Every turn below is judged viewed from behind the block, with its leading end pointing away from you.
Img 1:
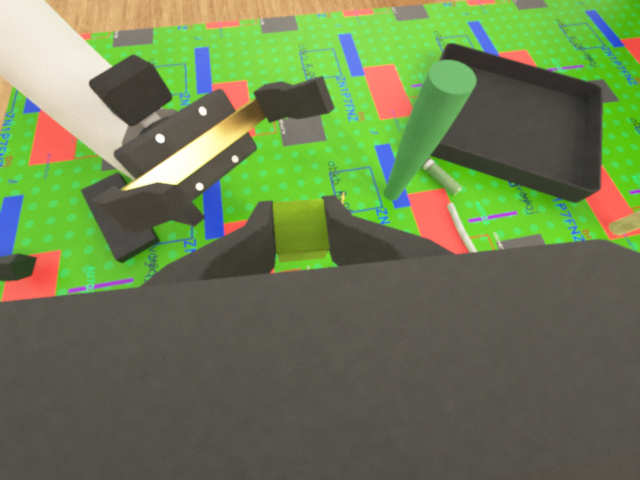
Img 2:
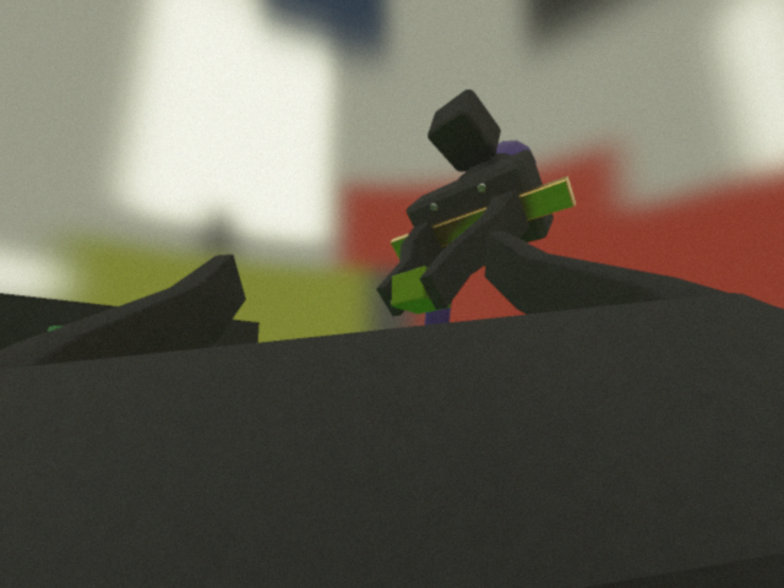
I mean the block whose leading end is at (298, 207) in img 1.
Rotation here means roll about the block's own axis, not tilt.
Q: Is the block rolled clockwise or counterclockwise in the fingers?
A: Clockwise
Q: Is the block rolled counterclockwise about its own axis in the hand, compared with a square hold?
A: No
